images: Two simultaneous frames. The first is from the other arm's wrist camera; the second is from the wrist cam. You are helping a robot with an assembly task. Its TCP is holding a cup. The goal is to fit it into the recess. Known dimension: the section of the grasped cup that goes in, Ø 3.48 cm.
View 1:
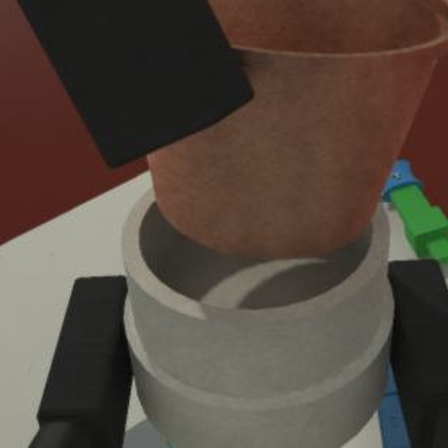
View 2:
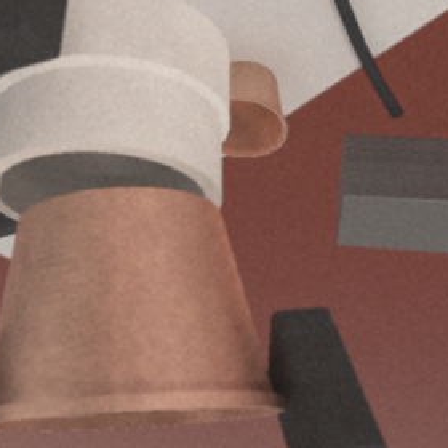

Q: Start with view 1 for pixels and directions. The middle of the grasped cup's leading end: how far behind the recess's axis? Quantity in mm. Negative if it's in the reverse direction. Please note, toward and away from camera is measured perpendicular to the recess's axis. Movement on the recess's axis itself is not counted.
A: +3
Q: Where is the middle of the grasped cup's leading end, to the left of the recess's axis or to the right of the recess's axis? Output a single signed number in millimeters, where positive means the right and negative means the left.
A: +2
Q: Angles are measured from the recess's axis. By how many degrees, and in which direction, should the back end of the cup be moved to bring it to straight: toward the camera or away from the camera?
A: 3°, toward the camera
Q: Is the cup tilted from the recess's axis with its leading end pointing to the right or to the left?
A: left
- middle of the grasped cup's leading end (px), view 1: (265, 190)
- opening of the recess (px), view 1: (255, 223)
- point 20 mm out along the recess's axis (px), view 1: (251, 113)
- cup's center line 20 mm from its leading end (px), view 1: (276, 75)
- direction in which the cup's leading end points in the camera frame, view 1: [-0.09, 0.90, 0.43]
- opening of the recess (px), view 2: (101, 198)
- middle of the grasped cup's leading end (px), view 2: (119, 221)
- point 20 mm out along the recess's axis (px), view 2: (92, 311)
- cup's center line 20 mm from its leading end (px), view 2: (125, 339)
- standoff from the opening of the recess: 4 mm
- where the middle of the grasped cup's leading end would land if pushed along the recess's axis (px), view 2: (121, 199)
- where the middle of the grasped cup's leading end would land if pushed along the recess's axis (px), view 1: (266, 211)
